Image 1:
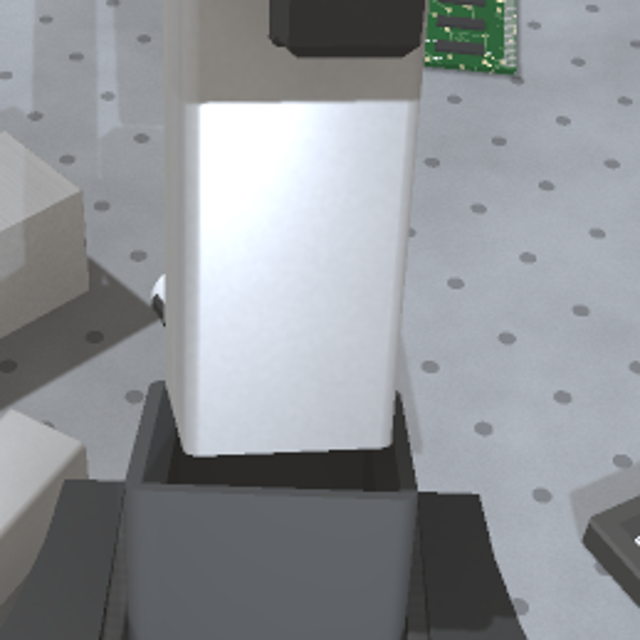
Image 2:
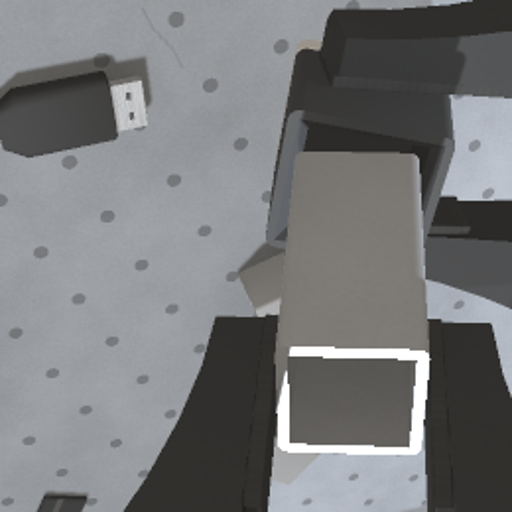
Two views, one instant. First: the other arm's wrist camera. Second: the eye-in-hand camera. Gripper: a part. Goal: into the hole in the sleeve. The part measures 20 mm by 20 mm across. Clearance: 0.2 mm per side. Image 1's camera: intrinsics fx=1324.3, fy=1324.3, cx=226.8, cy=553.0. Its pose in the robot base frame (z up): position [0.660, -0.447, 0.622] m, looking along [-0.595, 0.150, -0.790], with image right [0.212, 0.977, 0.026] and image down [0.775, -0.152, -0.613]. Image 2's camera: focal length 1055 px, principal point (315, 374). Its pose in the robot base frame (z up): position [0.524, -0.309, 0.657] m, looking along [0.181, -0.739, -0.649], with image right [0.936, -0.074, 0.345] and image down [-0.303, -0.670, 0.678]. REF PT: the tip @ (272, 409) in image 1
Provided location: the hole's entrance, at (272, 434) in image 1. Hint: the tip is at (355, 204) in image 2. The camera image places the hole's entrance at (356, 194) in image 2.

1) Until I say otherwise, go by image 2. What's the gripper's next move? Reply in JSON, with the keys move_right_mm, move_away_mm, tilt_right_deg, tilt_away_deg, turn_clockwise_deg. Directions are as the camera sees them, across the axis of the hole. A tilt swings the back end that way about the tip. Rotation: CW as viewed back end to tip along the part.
{"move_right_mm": 0.1, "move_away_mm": -0.1, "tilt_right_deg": 0, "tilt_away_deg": 0, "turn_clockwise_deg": 11}

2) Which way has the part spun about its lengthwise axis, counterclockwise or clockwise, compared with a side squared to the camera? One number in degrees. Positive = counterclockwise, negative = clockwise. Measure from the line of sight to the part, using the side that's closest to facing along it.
0
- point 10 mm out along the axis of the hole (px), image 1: (276, 340)
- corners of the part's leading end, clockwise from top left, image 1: (163, 376), (348, 369), (394, 447), (184, 456)
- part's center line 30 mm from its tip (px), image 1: (284, 99)
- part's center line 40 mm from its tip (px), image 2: (351, 368)
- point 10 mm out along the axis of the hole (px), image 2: (355, 229)
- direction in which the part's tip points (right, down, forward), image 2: [0.04, -0.69, 0.72]
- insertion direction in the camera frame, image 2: [0.04, -0.69, 0.72]
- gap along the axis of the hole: 3 mm
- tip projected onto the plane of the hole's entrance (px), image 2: (356, 195)
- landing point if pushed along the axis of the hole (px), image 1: (271, 434)

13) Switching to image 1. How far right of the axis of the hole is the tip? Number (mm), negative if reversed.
0
